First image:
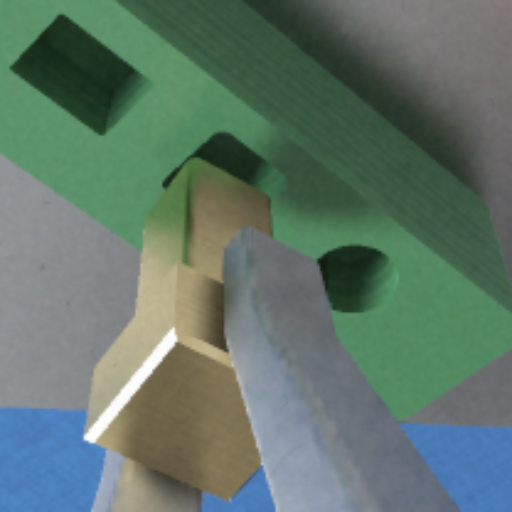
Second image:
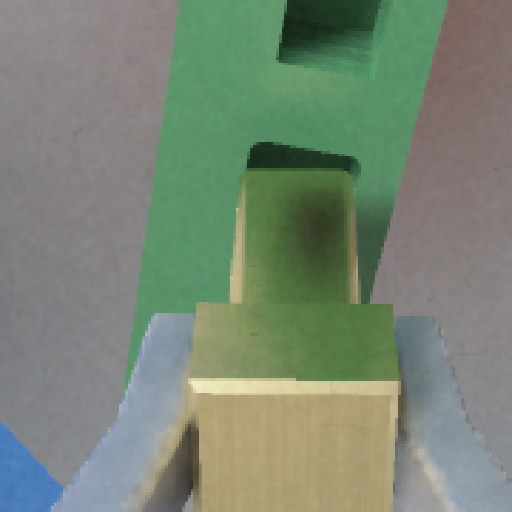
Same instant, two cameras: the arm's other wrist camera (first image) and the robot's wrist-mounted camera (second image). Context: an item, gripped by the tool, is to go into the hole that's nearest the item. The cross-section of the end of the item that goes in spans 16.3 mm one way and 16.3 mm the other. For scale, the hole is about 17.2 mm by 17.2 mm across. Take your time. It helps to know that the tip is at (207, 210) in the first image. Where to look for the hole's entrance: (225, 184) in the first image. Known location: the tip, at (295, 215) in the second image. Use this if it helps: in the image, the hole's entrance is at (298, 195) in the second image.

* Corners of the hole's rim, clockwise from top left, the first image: (157, 185), (221, 126), (293, 182), (228, 237)
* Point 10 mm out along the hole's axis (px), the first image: (223, 219)
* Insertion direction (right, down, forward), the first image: [0.03, -0.51, 0.86]
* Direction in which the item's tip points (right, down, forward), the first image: [0.00, -0.47, 0.88]
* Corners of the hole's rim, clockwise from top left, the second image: (251, 139), (364, 158), (342, 249), (234, 230)
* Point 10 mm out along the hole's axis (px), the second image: (294, 234)
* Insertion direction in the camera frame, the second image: [0.05, -0.47, 0.88]
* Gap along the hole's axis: 10.0 mm
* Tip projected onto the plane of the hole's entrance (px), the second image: (299, 177)
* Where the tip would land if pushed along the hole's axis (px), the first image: (210, 175)
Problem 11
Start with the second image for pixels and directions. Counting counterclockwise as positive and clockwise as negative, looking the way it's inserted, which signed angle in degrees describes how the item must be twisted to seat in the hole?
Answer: -9°
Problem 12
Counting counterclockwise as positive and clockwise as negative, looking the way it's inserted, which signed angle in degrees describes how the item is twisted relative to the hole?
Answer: 9°
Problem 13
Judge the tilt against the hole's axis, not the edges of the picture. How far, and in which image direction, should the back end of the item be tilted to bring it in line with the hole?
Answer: 3° to the left
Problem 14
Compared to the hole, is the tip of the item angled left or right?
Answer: Left.
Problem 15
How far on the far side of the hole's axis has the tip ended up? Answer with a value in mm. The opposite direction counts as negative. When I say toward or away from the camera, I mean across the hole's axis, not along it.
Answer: -3.2
